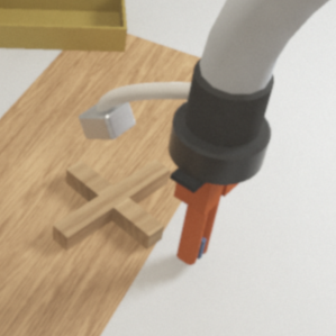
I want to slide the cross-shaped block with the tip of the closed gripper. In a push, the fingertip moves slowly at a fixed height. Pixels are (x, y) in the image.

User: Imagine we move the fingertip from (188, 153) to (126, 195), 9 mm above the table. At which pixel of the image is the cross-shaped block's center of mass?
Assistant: (113, 203)

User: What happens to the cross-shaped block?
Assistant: It slides along with almost no turn.
